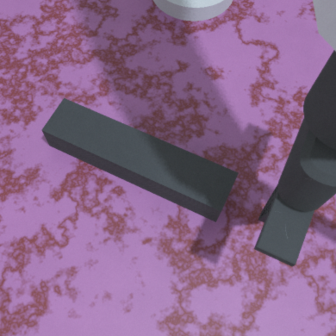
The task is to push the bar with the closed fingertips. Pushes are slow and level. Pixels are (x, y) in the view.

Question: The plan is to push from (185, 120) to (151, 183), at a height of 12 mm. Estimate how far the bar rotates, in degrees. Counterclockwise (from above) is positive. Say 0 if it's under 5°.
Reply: -27

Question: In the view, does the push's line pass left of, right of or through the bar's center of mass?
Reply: Right of it

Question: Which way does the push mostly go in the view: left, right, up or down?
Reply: down
